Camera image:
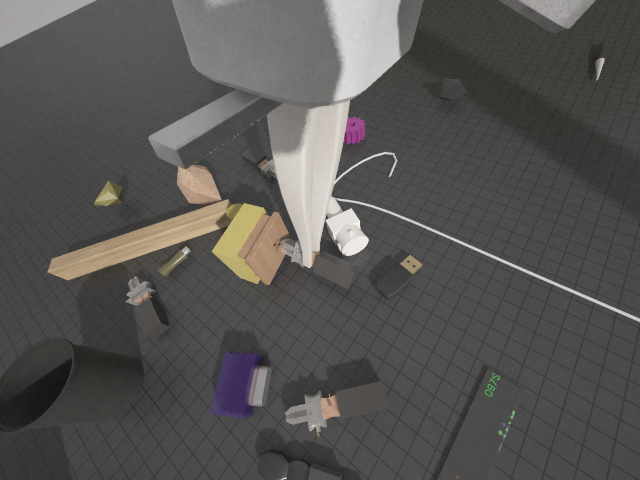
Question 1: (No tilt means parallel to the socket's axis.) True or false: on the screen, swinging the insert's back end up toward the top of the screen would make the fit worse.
False
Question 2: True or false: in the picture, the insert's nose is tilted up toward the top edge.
True
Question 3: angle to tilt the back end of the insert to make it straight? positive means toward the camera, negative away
+4°
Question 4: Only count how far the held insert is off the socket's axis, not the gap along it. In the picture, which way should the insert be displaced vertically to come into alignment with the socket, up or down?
Down
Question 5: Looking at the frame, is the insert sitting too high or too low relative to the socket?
Too high
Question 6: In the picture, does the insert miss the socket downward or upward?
It misses upward in the picture.
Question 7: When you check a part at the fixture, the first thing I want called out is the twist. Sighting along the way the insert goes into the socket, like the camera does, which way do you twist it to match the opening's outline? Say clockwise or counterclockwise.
counterclockwise
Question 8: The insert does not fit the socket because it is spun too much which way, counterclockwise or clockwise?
clockwise
